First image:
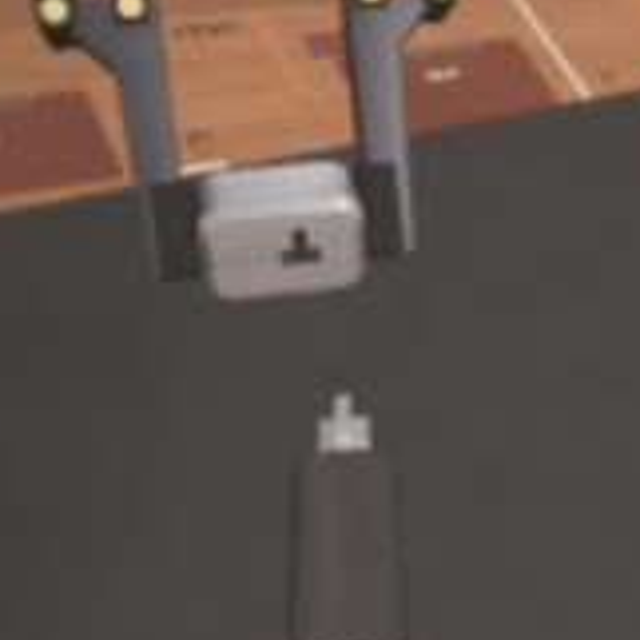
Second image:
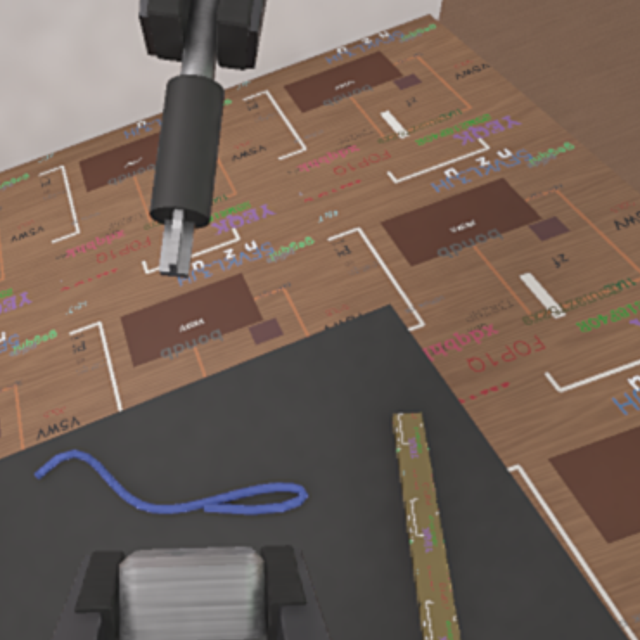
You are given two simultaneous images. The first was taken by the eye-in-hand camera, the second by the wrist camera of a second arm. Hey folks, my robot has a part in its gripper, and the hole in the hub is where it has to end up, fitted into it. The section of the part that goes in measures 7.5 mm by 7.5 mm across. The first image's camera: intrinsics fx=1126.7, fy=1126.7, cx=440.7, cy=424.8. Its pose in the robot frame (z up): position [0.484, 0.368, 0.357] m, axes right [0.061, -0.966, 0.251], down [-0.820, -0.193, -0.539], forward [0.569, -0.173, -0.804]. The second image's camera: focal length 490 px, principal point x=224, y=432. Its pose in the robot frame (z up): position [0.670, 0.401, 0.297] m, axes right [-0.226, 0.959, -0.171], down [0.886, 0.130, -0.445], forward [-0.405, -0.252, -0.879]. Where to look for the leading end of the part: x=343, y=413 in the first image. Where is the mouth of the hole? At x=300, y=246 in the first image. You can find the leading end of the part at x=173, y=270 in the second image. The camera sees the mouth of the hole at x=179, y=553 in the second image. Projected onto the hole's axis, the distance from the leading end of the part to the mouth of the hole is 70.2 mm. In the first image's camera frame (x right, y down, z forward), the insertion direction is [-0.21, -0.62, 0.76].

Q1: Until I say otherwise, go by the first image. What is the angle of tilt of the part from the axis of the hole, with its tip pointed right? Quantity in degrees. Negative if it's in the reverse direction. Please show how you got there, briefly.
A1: Tip at x=343, y=413
30 mm back along its center line: x=346, y=548
If it were straight, that would be at x=374, y=544
The difference has a component of 28.1 px left
At about 7.21 px/mm, that's 28.1 / 7.21 = 3.9 mm
Its tail end leans asin(3.9 / 30) = 7° that way, so its tip points right
Answer: 7
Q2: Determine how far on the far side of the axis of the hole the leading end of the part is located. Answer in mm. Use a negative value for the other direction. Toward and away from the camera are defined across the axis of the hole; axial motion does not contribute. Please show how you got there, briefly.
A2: The first image: tip at x=343, y=413, hole at x=300, y=246
The second image: tip at x=173, y=270, hole at x=179, y=553
Let g be the gap along the axis, d the offset away from the first image's camera, and s the offset to the right in the first image
s ≈ 0.9 mm
In the first image it looks 27.1 mm out along the axis: 0.5 g + 0.87 d = 27.1
In the second image it looks 68.9 mm out along the axis: 0.99 g + 0.1 d - 0.01 s = 68.9
Solving: g = 70.6 mm, d = -9.4 mm
Answer: -9.4
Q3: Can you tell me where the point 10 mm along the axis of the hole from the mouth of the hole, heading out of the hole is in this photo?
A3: x=305, y=270
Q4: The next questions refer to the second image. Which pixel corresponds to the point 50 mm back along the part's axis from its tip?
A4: x=195, y=93
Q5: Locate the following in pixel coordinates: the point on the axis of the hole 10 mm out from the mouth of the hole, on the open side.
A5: x=178, y=512
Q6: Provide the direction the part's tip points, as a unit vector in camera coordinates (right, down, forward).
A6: [-0.10, 0.98, -0.14]
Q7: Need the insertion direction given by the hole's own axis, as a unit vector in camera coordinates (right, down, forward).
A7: [0.03, 0.99, -0.13]
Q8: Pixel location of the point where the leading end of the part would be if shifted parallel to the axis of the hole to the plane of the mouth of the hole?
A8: x=177, y=557
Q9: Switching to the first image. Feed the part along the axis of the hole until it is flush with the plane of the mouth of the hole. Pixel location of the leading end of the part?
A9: x=295, y=207
